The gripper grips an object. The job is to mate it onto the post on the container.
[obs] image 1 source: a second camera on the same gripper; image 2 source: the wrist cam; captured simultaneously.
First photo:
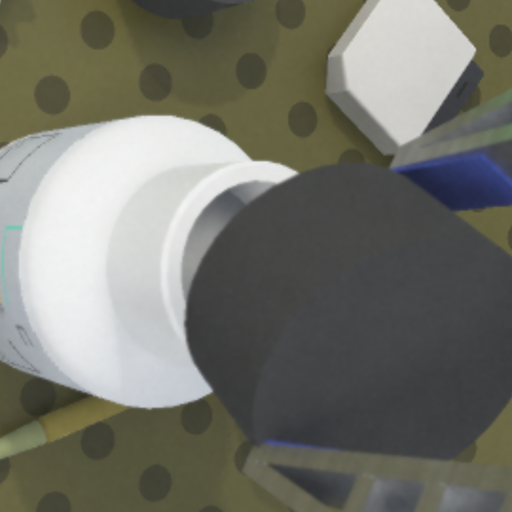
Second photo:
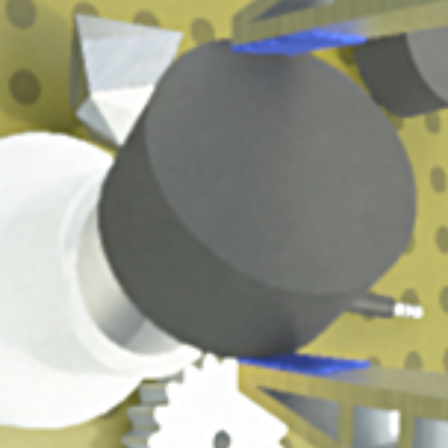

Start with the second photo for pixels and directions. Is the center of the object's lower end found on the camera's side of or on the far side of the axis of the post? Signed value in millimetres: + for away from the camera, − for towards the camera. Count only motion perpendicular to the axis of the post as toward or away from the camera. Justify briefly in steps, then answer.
The second photo: leading end at [226, 236], post at [151, 267]
The first photo: leading end at [314, 290], post at [259, 270]
Let g be the gap along the axis, d the offset away from the second photo's camera, and s the offset downward in the second photo
s ≈ -3.2 mm
In the second photo it looks 11.9 mm out along the axis: 0.6 g + 0.8 d + 0.01 s = 11.9
In the first photo it looks 8.1 mm out along the axis: 0.57 g - 0.74 d + 0.36 s = 8.1
Solving: g = 18.0 mm, d = 1.4 mm
Final answer: 1.4
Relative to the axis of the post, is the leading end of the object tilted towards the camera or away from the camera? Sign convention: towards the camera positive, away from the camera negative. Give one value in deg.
-11
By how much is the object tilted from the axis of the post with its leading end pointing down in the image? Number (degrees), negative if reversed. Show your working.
Leading end at [226, 236]
20 mm back along its center line: [281, 164]
If it were straight, that would be at [318, 221]
The difference has a component of 61.3 px up in the image
At about 7.29 px/mm, that's 61.3 / 7.29 = 8.4 mm
Its rear end leans asin(8.4 / 20) = 25° that way, so its leading end points down in the image
Final answer: 25
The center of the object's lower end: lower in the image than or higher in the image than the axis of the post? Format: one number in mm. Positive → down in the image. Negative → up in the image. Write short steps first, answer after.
Leading end at [226, 236], post at [151, 267]
Gap along the axis ≈ 18.0 mm
Pushed straight on, it lands at [155, 247]
Its miss has a component of 19.2 px up in the image
Scale that way ≈ 6.09 px/mm
Offset = 19.2 / 6.09 = 3.2 mm
Final answer: -3.2
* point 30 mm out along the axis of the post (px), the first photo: [385, 281]
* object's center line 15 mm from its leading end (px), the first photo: [369, 346]
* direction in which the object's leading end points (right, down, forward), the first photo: [-0.27, -0.48, 0.83]
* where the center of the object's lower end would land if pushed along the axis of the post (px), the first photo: [244, 283]
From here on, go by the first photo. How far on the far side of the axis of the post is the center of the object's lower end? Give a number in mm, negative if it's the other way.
-2.6
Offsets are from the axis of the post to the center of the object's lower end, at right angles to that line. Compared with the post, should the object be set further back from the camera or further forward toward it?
Further back
